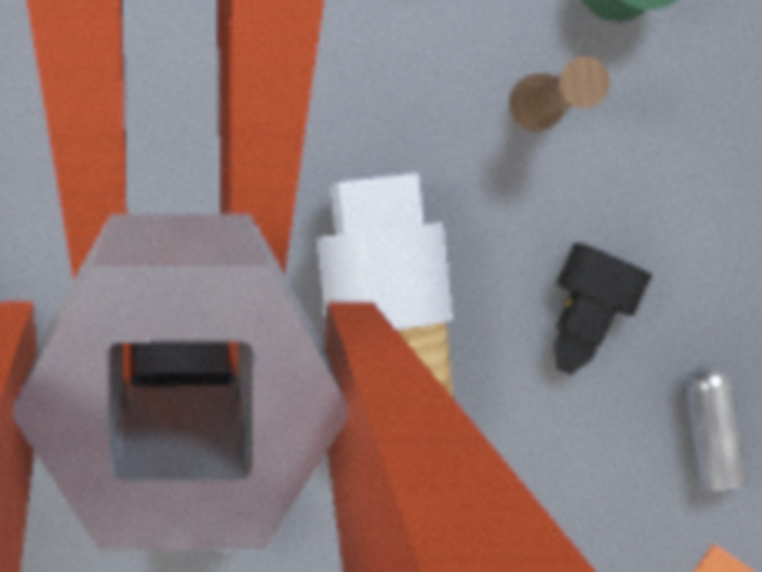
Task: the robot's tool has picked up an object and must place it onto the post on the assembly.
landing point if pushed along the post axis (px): (180, 330)
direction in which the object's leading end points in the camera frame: [0.00, -0.25, 0.97]
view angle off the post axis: 18.7°
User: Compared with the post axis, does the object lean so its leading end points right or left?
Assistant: right
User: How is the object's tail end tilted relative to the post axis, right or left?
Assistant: left
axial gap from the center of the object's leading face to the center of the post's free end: 1 mm
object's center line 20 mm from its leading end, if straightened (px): (187, 380)
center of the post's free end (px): (184, 428)
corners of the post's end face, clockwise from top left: (138, 386), (228, 384), (229, 469), (140, 472)
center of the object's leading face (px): (180, 331)
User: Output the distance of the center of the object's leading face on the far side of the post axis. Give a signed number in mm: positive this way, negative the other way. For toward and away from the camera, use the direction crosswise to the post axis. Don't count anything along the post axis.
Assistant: -12
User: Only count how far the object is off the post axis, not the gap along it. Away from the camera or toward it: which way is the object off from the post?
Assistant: toward
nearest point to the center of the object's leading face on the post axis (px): (184, 430)
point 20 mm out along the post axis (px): (191, 491)
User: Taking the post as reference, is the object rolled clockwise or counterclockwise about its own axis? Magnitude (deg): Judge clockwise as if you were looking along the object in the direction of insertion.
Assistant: 0.6° clockwise
